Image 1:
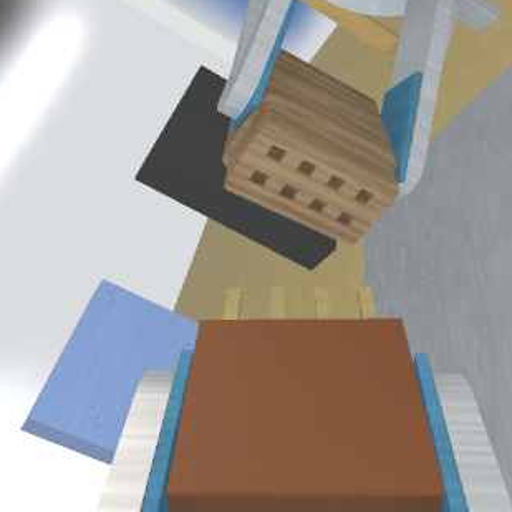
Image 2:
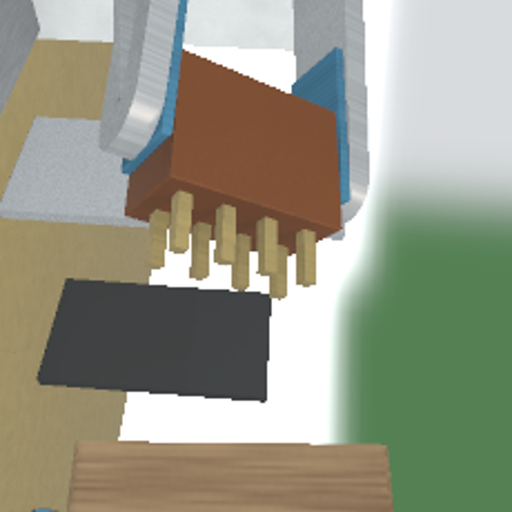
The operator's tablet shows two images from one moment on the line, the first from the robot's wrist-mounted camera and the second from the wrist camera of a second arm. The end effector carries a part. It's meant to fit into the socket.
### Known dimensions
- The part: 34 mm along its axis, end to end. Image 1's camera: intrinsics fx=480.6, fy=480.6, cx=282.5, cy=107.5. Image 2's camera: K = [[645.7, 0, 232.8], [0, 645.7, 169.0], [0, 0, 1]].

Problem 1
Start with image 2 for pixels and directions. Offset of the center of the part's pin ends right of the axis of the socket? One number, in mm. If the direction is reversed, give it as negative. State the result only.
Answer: -0.1
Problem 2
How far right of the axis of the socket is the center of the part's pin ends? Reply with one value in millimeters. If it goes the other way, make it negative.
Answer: -0.1
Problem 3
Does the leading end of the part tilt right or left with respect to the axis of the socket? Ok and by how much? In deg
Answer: 1.0° left
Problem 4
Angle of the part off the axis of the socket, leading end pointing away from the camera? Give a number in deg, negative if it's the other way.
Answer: 1.3
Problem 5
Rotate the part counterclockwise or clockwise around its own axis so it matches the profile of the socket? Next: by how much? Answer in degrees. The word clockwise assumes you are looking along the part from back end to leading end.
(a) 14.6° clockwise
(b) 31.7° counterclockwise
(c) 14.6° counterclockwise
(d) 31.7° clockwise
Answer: d
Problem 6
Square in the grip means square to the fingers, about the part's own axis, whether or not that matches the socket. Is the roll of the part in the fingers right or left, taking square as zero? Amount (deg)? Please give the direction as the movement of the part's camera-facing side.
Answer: 0.0°
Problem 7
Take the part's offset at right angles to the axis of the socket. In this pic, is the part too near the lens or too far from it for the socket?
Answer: Too far
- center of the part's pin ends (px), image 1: (299, 307)
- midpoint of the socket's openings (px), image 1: (312, 189)
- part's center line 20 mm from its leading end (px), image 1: (302, 415)
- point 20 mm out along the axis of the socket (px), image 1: (316, 252)
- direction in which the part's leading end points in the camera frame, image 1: [0.01, -0.45, 0.89]
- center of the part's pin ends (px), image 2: (232, 275)
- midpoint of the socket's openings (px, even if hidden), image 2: (231, 455)
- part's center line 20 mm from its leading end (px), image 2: (235, 169)
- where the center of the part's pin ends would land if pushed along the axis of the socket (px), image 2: (229, 462)
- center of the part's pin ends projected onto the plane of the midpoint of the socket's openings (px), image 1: (296, 210)
